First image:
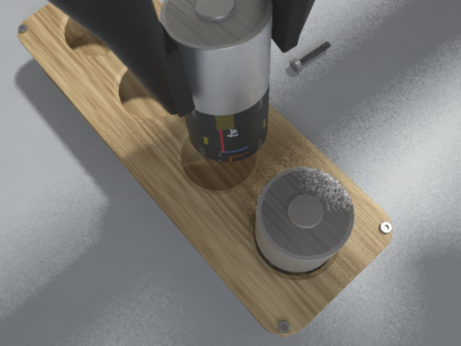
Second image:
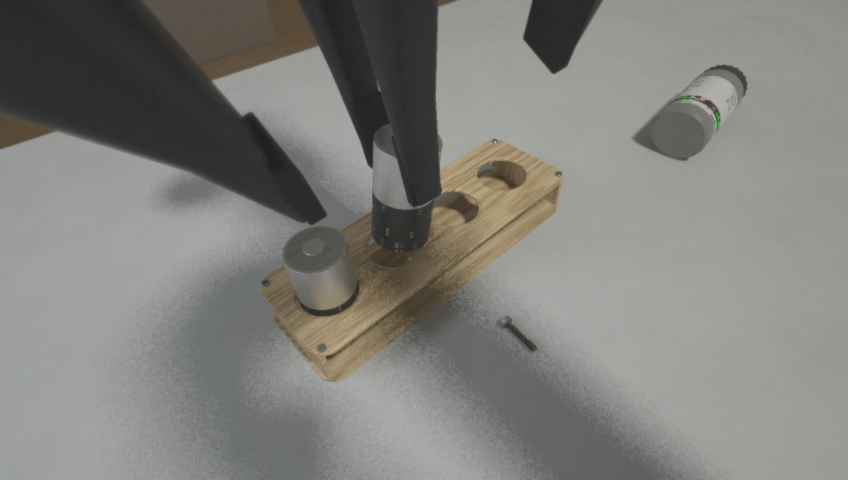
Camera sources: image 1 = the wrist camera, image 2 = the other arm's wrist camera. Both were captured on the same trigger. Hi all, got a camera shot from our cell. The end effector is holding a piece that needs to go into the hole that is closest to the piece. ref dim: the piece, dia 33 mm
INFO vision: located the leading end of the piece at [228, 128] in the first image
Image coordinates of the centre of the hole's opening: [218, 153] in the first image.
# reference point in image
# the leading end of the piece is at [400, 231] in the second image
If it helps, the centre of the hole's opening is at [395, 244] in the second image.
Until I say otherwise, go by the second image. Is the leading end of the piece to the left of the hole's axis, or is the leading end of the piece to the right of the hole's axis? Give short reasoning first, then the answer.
Tip at [400, 231], hole at [395, 244]
Gap along the axis ≈ 15.7 mm
Pushed straight in, it lands at [402, 250]
Its miss has a component of 6.6 px to the right
Scale that way ≈ 1.68 px/mm
Offset = 6.6 / 1.68 = 3.9 mm
Answer: Right
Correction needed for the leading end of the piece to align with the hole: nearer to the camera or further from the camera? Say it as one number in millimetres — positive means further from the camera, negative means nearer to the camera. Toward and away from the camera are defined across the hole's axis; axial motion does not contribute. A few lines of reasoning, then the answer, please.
The second image: tip at [400, 231], hole at [395, 244]
The first image: tip at [228, 128], hole at [218, 153]
Let g be the gap along the axis, d the offset away from the second image's camera, and s the offset to the right in the second image
s ≈ 3.9 mm
In the second image it looks 6.9 mm out along the axis: 0.69 g + 0.72 d - 0.01 s = 6.9
In the first image it looks 5.7 mm across the axis (right is positive): -1.0 d + 0.04 s = 5.7
Solving: g = 15.8 mm, d = -5.5 mm
Answer: 5.5
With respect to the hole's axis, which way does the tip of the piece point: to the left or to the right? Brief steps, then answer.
Tip at [400, 231]
30 mm back along its center line: [403, 190]
If it were straight, that would be at [395, 191]
The difference has a component of 8.8 px to the right
At about 1.92 px/mm, that's 8.8 / 1.92 = 4.6 mm
Its rear end leans asin(4.6 / 30) = 9° that way, so its tip points to the left
Answer: Left
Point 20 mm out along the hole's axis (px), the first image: [215, 134]
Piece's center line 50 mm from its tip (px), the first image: [218, 36]
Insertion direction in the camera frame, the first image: [0.06, 0.35, 0.94]
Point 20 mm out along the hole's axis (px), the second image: [391, 220]
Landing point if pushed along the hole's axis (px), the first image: [229, 144]
